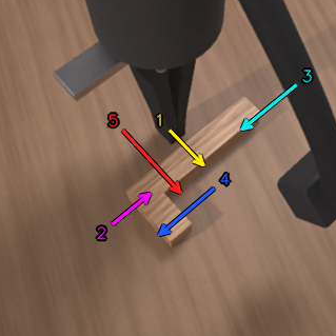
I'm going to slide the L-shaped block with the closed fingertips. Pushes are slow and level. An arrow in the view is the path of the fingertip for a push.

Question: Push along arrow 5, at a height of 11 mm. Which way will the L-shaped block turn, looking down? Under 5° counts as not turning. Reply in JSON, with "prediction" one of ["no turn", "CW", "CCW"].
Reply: {"prediction": "CCW"}
